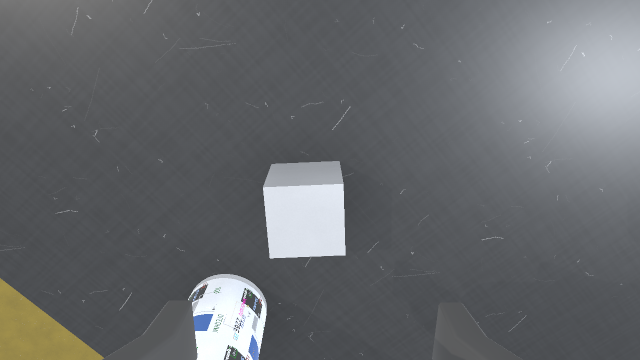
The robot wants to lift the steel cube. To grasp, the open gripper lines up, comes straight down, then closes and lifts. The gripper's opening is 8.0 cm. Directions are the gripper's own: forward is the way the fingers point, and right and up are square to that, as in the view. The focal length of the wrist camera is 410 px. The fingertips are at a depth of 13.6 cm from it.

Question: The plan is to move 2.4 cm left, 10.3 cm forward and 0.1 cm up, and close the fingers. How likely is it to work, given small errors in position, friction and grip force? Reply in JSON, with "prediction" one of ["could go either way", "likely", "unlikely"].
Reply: {"prediction": "could go either way"}
